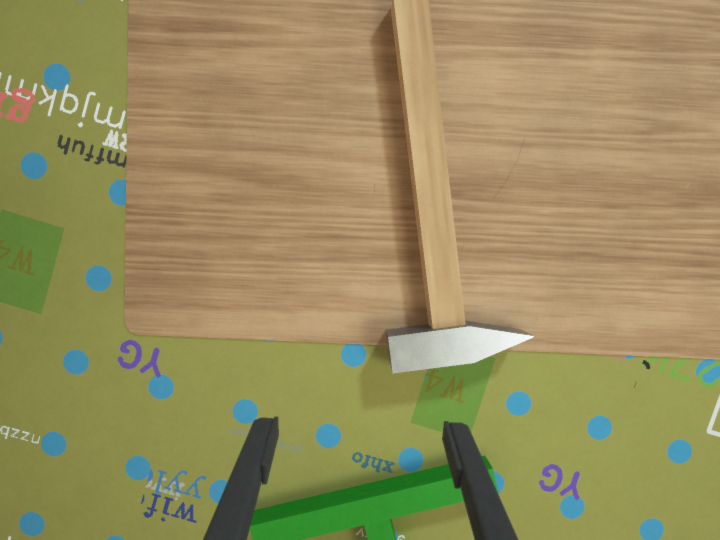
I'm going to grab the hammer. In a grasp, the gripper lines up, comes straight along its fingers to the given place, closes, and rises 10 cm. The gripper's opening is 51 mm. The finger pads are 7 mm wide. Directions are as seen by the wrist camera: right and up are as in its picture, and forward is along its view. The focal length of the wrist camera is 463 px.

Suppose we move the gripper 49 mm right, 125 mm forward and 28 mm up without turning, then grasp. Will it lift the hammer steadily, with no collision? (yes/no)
yes

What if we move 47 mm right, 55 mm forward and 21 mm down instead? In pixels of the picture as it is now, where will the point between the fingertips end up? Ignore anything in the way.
(470, 433)

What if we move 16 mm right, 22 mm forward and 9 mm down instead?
(404, 431)

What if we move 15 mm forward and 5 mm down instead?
(360, 426)

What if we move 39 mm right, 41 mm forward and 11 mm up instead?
(459, 365)

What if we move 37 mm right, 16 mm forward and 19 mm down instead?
(467, 466)

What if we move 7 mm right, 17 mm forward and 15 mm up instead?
(381, 367)

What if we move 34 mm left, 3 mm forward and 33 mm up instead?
(255, 320)

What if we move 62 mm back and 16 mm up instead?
(361, 458)
